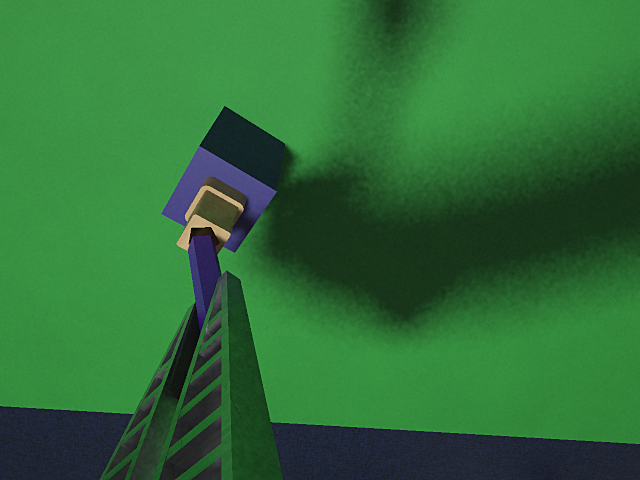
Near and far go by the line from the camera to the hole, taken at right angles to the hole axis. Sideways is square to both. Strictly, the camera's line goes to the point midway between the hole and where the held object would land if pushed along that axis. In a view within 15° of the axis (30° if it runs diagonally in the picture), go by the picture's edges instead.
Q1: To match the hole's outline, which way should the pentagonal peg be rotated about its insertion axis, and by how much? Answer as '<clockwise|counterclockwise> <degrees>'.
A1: counterclockwise 9
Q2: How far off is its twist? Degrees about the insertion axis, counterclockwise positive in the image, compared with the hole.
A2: -9
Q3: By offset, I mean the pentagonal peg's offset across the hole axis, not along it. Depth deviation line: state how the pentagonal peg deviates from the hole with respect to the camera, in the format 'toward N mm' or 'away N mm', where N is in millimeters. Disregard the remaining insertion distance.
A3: away 0.7 mm
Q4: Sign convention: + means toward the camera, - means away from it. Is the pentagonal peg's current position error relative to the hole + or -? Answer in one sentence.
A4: The error is -.
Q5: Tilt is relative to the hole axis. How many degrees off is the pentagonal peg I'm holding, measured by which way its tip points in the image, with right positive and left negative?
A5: -20°
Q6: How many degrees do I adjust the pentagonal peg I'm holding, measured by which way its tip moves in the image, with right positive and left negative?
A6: 20°
